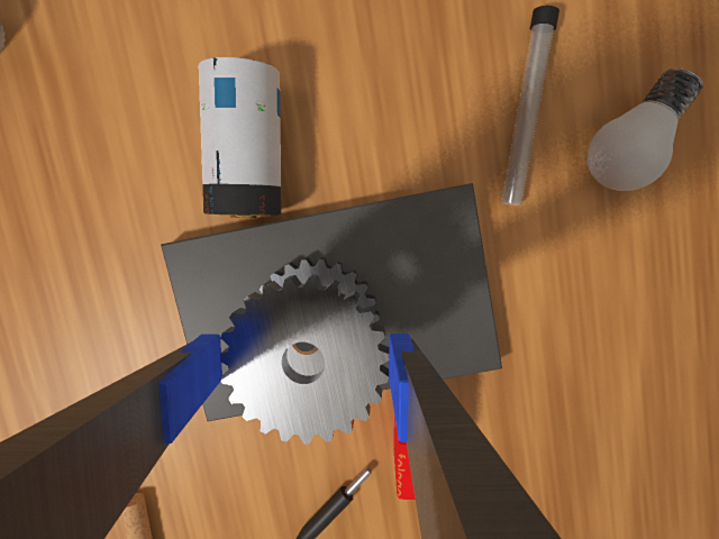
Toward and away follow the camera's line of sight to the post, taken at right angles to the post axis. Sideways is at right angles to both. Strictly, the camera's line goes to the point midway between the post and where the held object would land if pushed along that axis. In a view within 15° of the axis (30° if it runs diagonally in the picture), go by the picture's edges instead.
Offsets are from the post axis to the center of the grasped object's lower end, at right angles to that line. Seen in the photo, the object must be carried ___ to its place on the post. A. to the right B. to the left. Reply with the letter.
B

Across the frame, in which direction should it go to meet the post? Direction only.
left

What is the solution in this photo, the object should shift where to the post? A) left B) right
A

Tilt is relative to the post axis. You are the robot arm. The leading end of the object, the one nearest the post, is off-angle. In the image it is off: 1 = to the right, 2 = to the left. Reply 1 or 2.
1
